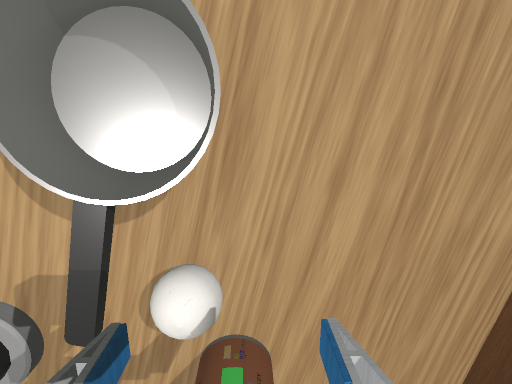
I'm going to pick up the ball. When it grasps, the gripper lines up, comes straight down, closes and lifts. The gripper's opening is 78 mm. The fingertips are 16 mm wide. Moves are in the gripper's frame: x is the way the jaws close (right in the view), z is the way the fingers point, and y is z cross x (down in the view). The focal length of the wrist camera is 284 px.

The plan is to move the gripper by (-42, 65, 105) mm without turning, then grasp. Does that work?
Yes

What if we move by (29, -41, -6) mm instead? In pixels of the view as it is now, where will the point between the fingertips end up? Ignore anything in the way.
(301, 250)
